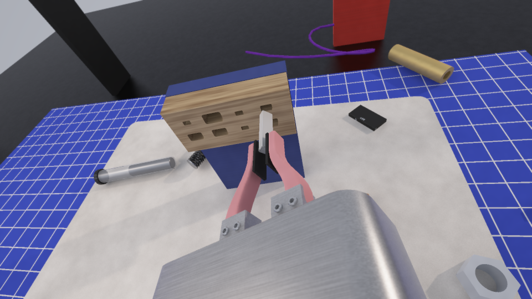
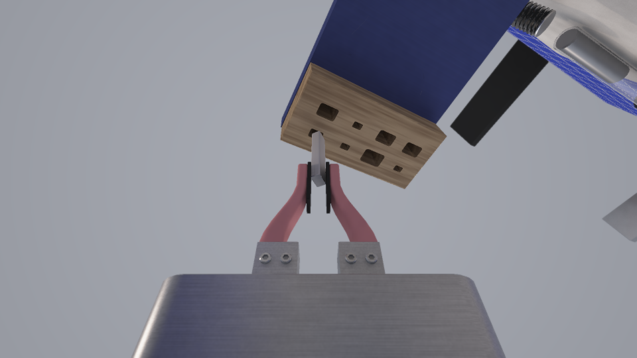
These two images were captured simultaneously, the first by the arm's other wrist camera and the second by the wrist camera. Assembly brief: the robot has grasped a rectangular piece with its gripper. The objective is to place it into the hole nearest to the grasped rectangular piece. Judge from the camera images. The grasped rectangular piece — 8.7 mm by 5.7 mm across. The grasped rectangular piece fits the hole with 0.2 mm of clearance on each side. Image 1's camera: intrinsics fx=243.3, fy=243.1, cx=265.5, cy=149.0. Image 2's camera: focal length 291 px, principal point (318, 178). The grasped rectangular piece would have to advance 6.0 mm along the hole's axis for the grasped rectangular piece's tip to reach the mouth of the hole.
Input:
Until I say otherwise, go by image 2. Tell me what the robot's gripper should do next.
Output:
Swing the rectangular piece's rear end 4° to the right and 7° toward the viewer, pivoting on its tip. Turn it 39° anticlockwise, as seen from its rear end. Shift the rectangular piece 1.6 mm to the left and 0.9 mm away from the viewer. Then guide it straight in.

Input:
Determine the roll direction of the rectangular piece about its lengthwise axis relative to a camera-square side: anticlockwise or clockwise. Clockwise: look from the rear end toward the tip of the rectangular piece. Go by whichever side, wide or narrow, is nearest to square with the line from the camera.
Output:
anticlockwise

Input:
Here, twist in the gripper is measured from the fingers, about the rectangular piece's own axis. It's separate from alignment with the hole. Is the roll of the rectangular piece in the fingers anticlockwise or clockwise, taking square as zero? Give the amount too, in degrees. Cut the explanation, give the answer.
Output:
anticlockwise, 25°
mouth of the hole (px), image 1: (266, 107)
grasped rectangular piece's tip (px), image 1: (266, 114)
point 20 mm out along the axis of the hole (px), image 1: (267, 125)
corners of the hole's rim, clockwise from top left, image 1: (259, 106), (271, 103), (272, 109), (261, 111)
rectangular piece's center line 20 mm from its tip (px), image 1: (266, 130)
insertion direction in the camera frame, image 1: [-0.04, -0.77, 0.64]
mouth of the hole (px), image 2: (315, 134)
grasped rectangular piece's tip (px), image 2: (318, 137)
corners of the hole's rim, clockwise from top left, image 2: (311, 128), (323, 133), (319, 140), (307, 135)
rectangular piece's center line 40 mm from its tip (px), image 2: (318, 178)
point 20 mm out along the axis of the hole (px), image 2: (317, 149)
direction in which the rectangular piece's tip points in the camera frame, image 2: [0.00, -0.68, 0.74]
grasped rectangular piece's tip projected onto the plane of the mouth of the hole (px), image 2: (317, 133)
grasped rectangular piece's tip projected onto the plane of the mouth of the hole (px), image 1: (265, 109)
